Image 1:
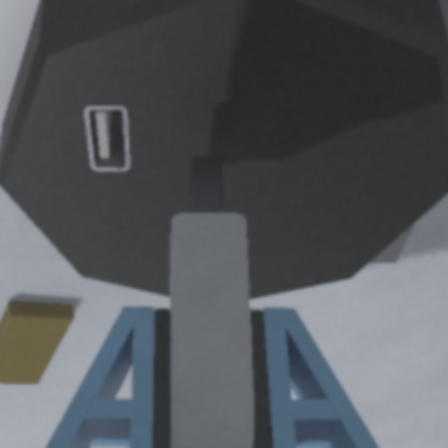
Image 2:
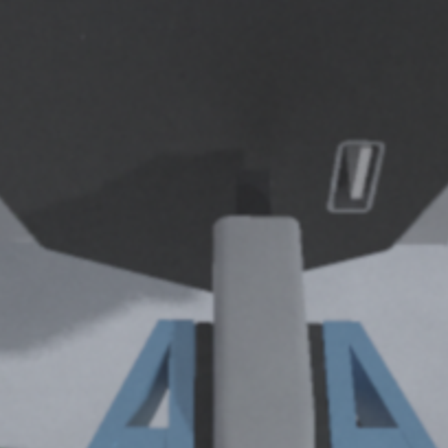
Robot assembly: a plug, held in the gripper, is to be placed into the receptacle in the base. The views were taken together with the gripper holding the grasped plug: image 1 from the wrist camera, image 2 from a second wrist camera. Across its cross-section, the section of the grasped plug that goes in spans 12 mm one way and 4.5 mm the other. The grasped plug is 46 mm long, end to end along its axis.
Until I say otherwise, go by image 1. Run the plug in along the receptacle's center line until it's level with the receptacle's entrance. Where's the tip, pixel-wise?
[203, 149]
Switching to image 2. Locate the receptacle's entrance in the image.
[355, 178]
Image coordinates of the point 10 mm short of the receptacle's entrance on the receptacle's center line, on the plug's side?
[361, 230]
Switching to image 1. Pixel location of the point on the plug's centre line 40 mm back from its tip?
[208, 424]
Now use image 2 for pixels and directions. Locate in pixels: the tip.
[251, 201]
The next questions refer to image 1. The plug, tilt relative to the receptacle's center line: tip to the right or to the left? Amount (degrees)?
0.0°
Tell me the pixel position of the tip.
[204, 181]
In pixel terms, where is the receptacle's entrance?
[108, 139]
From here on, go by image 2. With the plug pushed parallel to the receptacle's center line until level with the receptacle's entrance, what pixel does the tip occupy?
[250, 167]
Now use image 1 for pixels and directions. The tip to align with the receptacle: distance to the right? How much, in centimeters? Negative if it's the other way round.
-1.51
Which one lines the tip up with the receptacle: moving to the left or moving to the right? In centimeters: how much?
Left, 1.51 cm
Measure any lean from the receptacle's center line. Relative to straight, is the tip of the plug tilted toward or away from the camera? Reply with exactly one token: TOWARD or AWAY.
TOWARD
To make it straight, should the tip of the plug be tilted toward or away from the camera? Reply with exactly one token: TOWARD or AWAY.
AWAY
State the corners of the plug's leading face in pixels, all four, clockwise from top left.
[191, 155], [222, 155], [216, 204], [188, 204]
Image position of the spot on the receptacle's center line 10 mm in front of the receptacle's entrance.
[105, 189]
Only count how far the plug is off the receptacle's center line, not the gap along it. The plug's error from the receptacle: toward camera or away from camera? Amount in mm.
Away from camera, 1.7 mm.
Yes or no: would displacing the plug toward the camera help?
Yes
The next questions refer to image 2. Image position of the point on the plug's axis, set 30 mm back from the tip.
[257, 377]
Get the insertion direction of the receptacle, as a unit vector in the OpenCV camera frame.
[0.01, -0.86, 0.52]
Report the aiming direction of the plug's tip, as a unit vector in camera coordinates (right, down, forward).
[0.01, -0.82, 0.57]
